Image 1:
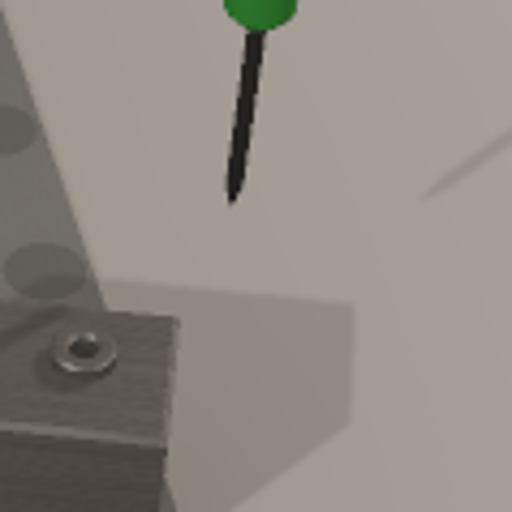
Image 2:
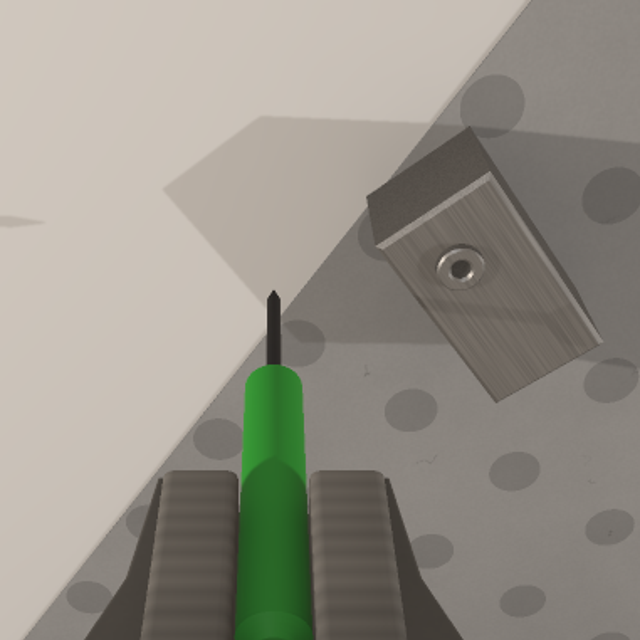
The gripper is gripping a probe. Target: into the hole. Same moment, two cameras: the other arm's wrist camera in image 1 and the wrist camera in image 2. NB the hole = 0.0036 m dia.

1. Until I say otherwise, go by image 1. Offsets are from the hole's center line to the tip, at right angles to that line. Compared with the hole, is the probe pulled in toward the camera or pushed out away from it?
Pushed out

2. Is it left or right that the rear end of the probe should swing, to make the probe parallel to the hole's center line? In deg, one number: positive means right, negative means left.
0

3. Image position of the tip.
(231, 206)

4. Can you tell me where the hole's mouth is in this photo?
(83, 346)

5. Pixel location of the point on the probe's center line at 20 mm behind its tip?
(249, 81)

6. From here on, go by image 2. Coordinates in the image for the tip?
(273, 290)

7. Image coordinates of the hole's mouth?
(461, 271)

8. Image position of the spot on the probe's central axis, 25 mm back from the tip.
(273, 366)

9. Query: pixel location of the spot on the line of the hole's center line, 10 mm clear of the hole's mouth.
(470, 298)

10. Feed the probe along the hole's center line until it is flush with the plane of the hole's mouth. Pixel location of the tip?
(273, 290)

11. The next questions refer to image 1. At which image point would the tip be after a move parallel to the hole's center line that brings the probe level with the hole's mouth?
(231, 207)
